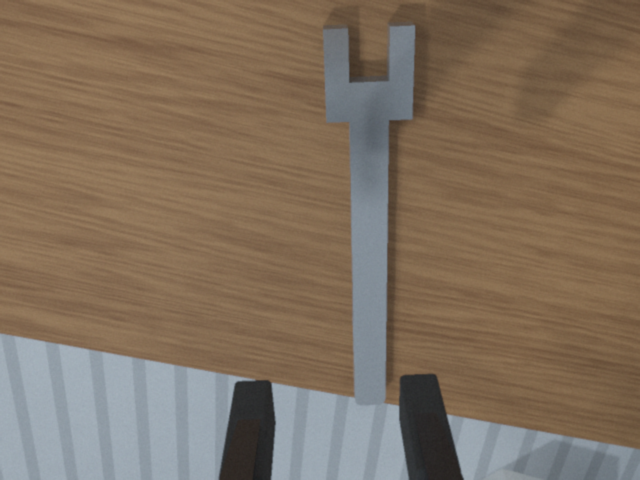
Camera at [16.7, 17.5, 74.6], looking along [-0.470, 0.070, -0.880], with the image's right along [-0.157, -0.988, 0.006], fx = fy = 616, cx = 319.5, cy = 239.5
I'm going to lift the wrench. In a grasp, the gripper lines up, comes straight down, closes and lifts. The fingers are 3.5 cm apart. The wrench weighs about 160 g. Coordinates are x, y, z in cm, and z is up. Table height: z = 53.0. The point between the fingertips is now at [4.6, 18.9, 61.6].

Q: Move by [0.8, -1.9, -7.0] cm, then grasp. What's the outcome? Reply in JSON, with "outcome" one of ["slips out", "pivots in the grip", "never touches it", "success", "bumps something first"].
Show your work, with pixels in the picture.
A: Open fingertips: [332, 247] and [426, 243]
Their height above the table: 1.5 cm
Way in: clear.
Between the pads: nothing. They close 0.7 cm short of it.
Answer: {"outcome": "never touches it"}

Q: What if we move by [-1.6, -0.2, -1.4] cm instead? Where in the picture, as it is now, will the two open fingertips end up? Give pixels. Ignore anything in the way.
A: [293, 408] and [404, 404]

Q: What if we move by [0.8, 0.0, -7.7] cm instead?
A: [282, 245] and [373, 241]

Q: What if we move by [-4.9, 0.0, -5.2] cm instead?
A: [306, 402] and [395, 399]

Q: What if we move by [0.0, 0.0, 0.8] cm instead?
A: [272, 423] and [402, 418]

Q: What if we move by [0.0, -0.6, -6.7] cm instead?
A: [301, 274] and [394, 270]

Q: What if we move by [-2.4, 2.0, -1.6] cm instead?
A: [230, 431] and [338, 427]
